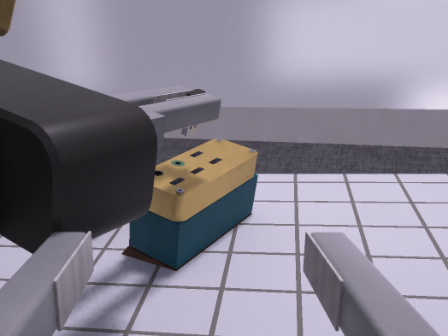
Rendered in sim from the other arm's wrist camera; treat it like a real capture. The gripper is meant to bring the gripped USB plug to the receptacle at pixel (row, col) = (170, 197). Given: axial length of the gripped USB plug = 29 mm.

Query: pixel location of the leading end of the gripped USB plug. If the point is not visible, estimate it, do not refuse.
[188, 133]
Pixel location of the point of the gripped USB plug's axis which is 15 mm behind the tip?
[192, 112]
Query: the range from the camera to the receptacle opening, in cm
34.2 cm
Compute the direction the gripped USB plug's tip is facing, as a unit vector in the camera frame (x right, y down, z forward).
[-0.18, 0.80, 0.58]
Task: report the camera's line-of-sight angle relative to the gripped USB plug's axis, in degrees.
65
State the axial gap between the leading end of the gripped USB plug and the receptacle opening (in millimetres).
26
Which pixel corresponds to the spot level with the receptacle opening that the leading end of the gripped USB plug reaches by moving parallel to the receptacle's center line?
[185, 168]
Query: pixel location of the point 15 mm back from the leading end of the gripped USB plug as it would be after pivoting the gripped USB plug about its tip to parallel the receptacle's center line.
[190, 111]
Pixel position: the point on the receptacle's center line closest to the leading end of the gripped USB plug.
[200, 135]
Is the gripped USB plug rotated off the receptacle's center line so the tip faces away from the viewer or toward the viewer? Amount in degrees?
4 deg away
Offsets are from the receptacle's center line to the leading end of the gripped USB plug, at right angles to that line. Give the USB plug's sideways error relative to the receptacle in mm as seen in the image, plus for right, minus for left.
-8 mm
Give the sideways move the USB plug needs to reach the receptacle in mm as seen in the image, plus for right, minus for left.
+8 mm
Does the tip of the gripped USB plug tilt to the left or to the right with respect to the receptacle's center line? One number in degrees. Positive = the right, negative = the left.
-5
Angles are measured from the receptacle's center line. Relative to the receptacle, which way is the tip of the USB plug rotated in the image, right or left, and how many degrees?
Left, 5 degrees
